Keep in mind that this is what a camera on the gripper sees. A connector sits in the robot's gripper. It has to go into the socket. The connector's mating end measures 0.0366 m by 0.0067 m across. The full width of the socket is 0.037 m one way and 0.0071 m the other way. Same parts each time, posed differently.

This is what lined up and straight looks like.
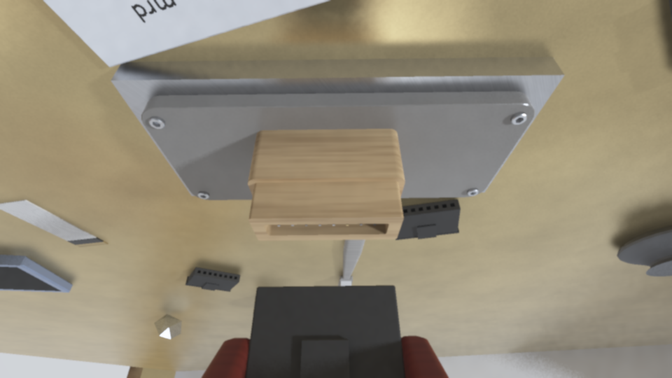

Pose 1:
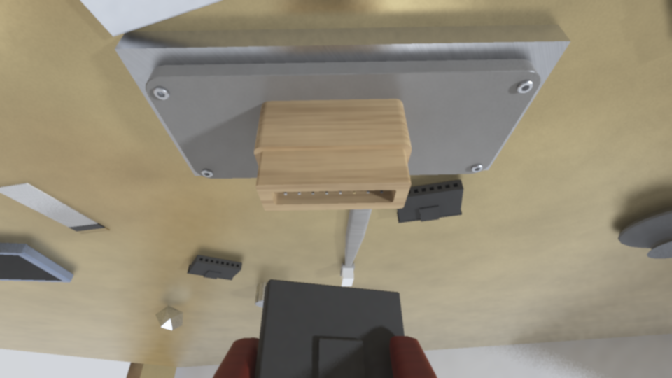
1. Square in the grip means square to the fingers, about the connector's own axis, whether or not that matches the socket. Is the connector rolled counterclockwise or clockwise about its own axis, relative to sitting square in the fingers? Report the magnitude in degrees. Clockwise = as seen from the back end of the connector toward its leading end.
Clockwise, 19.9°

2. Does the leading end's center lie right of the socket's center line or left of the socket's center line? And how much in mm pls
Left, 0.2 mm
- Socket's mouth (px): (333, 197)
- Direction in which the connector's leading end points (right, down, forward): [-0.01, -0.83, 0.56]
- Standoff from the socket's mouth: 26.0 mm

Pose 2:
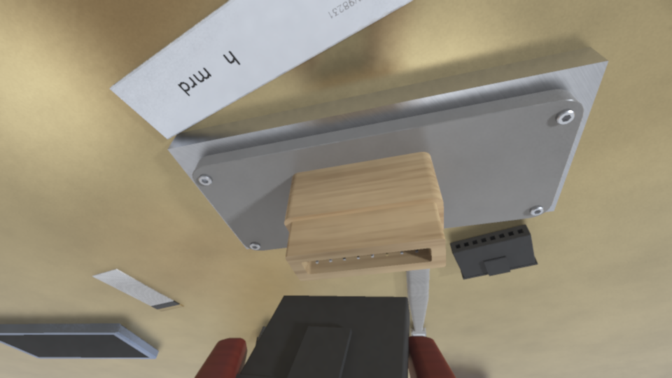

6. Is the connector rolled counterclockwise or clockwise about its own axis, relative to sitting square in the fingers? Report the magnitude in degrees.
Counterclockwise, 9.9°

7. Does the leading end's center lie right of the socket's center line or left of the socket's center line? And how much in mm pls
Left, 6.4 mm
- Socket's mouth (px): (365, 261)
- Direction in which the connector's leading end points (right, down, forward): [0.23, -0.37, 0.90]
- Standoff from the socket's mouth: 9.1 mm

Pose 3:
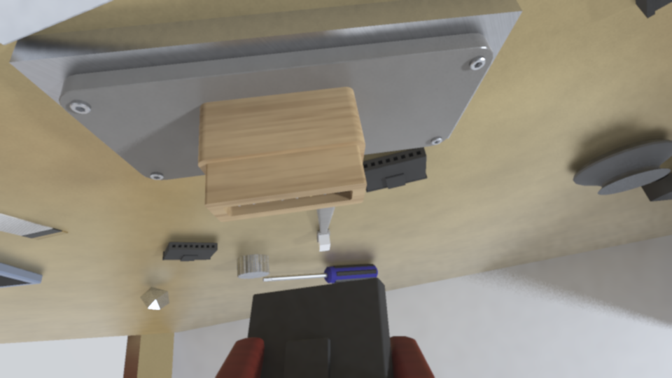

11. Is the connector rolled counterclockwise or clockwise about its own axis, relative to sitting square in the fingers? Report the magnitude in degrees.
Counterclockwise, 21.3°

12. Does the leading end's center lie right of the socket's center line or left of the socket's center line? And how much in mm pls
Right, 4.7 mm
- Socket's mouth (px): (290, 203)
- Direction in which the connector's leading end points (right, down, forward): [-0.01, -0.83, 0.56]
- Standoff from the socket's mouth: 24.7 mm

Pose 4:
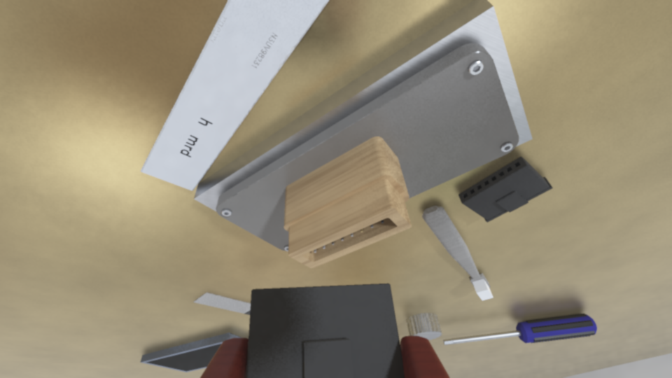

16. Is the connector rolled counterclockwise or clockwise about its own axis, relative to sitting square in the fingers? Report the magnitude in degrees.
Clockwise, 8.3°

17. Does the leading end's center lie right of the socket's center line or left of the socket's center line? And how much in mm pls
Left, 9.0 mm
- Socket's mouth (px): (347, 241)
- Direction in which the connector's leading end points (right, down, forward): [-0.08, -0.85, 0.52]
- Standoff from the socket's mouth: 24.2 mm
